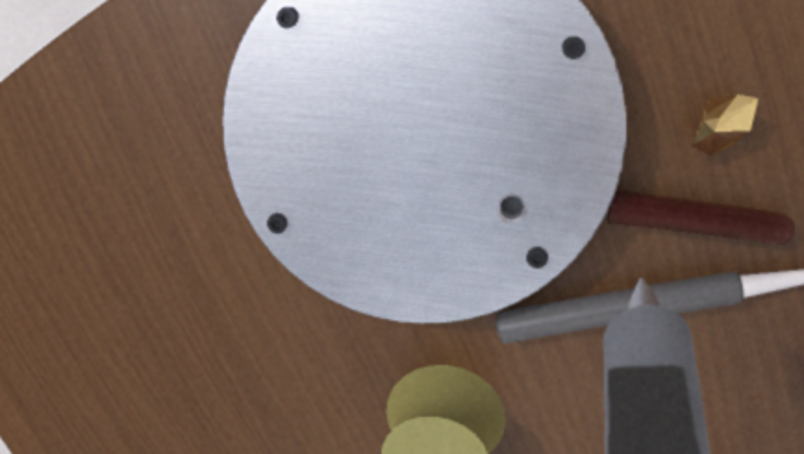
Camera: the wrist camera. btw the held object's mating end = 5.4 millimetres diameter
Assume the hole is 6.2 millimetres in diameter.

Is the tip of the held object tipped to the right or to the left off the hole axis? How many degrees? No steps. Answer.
Right, 2 deg

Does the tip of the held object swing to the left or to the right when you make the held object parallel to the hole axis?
Left

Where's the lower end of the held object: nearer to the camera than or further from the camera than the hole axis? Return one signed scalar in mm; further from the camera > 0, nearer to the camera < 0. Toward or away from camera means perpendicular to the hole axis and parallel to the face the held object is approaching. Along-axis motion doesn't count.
-4.5

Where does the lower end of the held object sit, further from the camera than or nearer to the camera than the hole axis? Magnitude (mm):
Nearer, 4.5 mm

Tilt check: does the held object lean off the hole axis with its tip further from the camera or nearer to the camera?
Nearer

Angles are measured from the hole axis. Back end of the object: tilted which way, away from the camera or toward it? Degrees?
Away from the camera, 11°

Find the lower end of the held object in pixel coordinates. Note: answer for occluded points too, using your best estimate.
[641, 280]

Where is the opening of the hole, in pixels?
[511, 208]

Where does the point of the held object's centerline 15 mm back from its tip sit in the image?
[646, 332]

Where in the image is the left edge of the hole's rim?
[499, 209]

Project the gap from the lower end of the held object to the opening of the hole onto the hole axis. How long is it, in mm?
60.2 mm

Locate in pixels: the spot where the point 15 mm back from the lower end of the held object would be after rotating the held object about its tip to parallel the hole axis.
[651, 316]

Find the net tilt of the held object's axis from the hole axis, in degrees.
11 deg
